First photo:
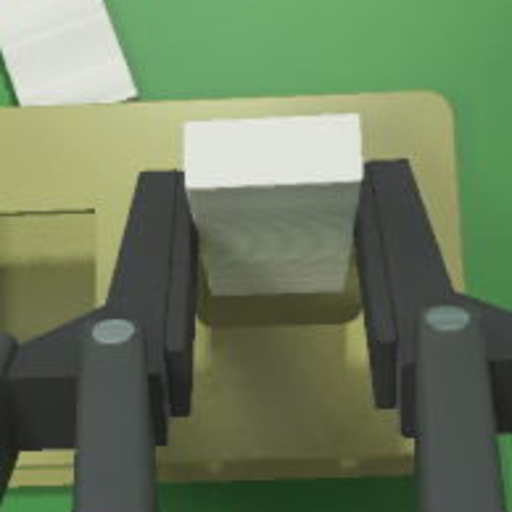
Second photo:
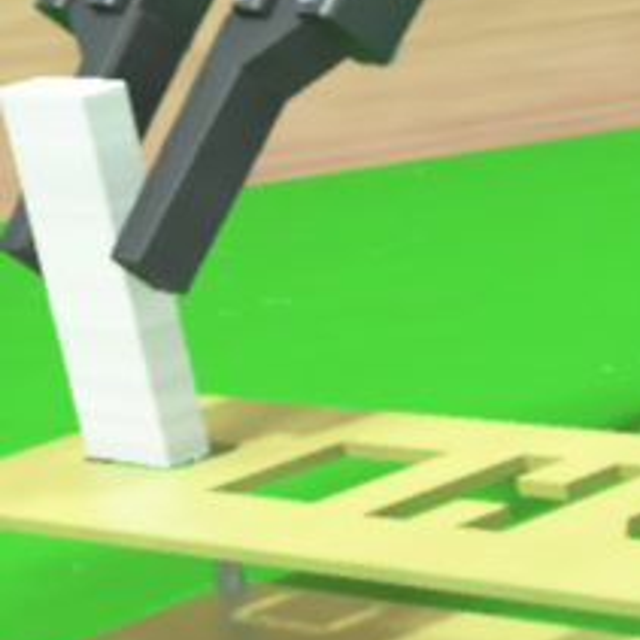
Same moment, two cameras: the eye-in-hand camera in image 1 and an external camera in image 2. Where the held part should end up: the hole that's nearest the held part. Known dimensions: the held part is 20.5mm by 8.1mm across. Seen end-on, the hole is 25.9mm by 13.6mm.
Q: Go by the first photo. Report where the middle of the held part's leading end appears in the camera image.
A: x=277, y=268

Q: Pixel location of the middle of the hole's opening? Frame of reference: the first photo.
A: x=277, y=282

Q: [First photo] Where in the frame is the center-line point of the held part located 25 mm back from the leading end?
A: x=275, y=223

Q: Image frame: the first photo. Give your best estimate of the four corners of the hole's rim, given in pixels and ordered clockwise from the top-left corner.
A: x=192, y=242, x=360, y=236, x=364, y=323, x=194, y=329

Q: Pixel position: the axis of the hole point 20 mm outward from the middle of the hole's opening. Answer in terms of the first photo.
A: x=280, y=250

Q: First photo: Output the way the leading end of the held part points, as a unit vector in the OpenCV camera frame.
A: [0.07, 0.20, 0.98]

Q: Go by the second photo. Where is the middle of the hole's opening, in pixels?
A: x=161, y=452

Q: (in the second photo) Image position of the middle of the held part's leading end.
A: x=149, y=454

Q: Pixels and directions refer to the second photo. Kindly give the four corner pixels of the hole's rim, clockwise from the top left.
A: x=74, y=460, x=148, y=434, x=249, y=445, x=175, y=471

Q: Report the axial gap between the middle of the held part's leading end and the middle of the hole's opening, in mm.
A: 0.5

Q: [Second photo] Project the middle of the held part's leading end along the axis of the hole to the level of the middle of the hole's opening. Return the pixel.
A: x=149, y=457

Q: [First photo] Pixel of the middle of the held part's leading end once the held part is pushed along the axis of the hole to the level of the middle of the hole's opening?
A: x=276, y=268

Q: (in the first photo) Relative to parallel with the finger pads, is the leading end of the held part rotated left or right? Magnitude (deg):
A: 0 degrees

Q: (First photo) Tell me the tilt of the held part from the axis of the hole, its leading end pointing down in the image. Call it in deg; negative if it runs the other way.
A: 0

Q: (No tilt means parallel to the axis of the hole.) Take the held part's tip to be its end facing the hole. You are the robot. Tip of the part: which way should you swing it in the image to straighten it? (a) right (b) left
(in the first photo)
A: b

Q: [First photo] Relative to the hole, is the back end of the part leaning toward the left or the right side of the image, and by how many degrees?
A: Toward the left side, 2 degrees

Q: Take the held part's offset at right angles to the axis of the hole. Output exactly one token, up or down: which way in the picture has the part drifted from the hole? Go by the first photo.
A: up

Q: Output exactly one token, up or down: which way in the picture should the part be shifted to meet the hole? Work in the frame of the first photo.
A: down

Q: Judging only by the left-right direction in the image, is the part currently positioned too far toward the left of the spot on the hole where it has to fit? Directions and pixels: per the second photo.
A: Yes

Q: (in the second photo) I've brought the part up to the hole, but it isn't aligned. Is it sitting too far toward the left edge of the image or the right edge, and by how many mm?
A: The left edge, 1.8 mm
